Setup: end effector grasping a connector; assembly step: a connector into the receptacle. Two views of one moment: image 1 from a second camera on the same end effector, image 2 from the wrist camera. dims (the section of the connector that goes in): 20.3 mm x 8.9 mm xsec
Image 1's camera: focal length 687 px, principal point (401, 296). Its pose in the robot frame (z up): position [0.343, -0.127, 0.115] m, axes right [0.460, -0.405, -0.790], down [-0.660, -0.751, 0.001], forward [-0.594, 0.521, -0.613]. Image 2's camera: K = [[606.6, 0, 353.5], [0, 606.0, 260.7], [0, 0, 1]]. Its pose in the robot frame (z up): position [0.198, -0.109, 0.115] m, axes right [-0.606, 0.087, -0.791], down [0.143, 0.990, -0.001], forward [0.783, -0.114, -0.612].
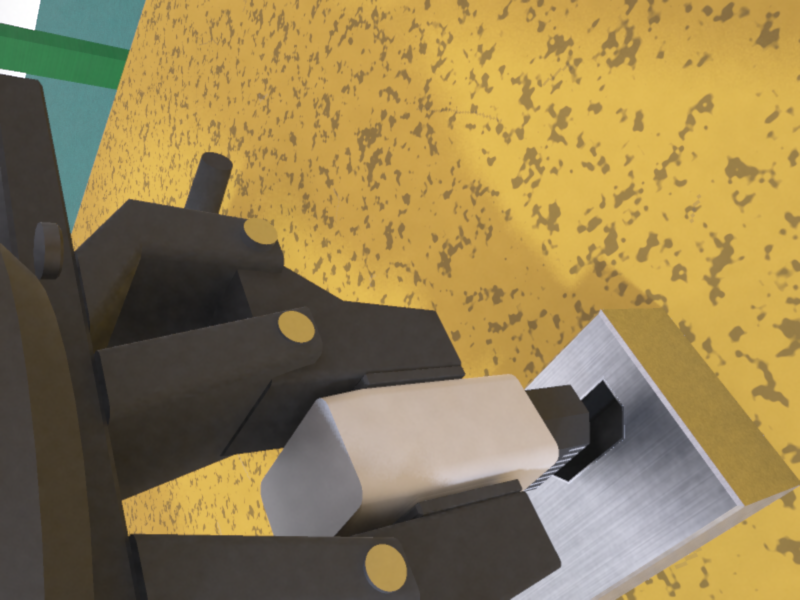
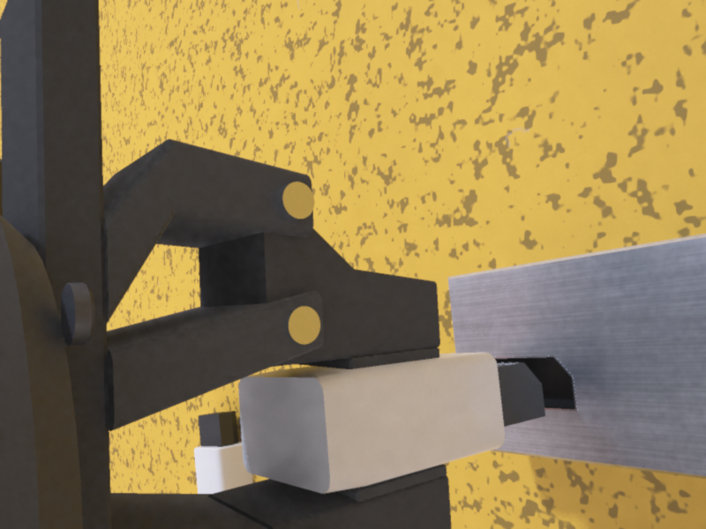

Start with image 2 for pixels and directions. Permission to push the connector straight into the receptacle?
Yes. It's lined up and straight, so slide it straight in.
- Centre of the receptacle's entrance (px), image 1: (579, 436)
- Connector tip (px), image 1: (548, 442)
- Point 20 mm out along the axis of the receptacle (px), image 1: (496, 453)
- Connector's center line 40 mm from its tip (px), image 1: (341, 484)
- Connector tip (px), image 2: (495, 387)
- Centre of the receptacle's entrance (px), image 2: (524, 382)
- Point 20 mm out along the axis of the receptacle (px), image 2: (450, 396)
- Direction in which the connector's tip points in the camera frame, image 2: [0.79, 0.00, 0.61]
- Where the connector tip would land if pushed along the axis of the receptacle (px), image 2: (523, 382)
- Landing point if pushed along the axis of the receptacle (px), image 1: (580, 436)
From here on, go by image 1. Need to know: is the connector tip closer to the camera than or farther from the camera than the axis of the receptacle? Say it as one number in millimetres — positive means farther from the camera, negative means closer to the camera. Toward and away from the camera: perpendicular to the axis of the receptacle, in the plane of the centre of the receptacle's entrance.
-0.1
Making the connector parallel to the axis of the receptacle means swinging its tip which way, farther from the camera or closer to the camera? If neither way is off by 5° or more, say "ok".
ok
